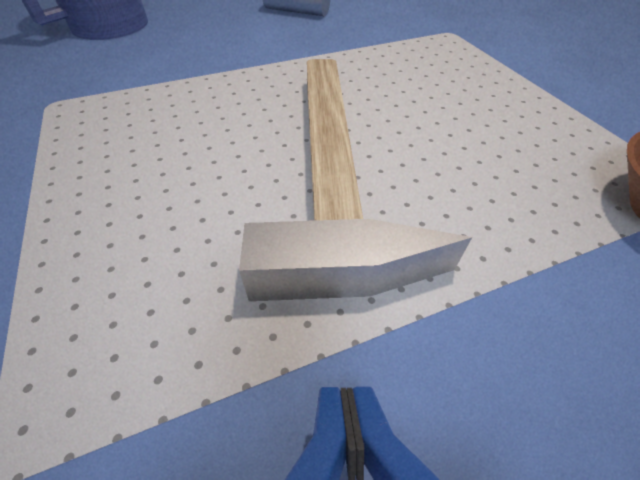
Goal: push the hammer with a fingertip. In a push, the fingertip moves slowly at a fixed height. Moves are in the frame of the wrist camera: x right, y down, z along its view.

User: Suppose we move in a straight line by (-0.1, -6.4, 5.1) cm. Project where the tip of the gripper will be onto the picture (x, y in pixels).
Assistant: (335, 223)

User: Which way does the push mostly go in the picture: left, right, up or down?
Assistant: up

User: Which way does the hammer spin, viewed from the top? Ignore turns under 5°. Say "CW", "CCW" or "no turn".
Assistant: no turn

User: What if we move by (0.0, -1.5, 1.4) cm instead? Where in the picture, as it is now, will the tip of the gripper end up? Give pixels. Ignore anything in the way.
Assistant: (343, 343)

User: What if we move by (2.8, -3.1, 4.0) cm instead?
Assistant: (401, 292)

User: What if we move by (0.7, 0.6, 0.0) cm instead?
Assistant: (366, 418)

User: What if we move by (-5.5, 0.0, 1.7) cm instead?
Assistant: (204, 379)

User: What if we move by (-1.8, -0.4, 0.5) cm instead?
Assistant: (295, 383)
